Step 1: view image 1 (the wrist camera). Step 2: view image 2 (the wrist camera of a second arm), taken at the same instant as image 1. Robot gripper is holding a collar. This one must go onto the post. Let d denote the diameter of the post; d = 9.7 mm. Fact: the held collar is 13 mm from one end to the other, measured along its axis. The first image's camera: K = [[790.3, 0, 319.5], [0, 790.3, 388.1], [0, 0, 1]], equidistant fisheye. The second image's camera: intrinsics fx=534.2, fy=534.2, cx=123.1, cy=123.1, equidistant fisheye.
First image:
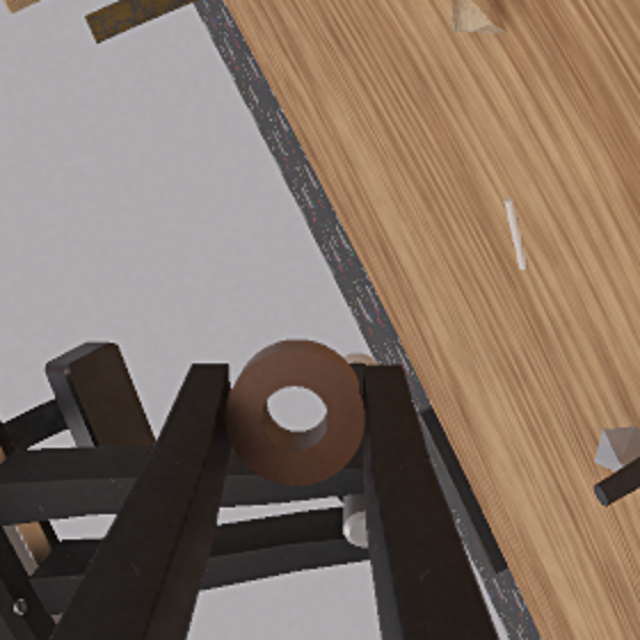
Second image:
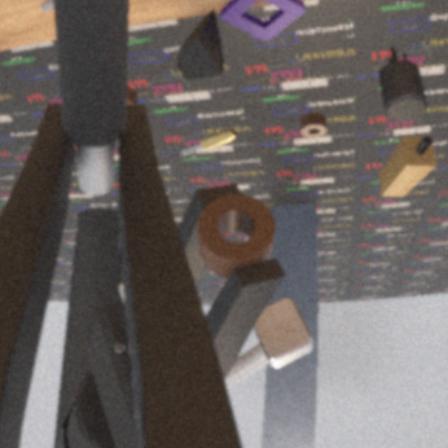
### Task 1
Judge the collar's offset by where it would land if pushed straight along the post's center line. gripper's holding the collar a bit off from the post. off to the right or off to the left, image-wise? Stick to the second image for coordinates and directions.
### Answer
to the right
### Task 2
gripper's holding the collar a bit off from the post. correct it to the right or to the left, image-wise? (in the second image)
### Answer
to the left
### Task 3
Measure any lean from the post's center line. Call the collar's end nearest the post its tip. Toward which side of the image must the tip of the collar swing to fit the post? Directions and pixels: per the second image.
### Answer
Right
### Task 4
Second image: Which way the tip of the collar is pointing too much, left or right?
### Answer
It points too much to the left.
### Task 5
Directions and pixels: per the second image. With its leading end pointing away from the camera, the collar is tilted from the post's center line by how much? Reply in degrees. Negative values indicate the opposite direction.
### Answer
-5
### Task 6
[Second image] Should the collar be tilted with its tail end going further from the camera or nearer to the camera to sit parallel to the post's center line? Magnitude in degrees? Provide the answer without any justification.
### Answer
Nearer, 5°
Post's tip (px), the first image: [365, 532]
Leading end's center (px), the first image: [297, 402]
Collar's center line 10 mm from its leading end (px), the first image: [295, 414]
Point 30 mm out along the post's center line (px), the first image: [369, 614]
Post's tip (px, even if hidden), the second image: [96, 184]
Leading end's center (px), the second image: [236, 225]
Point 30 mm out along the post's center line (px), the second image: [98, 243]
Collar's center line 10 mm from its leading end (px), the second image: [236, 241]
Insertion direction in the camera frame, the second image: [0.02, -0.71, -0.70]
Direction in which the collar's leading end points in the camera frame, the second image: [-0.15, -0.66, -0.74]
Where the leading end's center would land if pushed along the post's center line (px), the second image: [247, 190]
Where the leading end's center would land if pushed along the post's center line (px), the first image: [302, 368]
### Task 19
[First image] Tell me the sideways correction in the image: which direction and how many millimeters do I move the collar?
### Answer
Right, 14.0 mm
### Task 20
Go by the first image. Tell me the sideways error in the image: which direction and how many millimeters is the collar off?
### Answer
Left, 14.0 mm
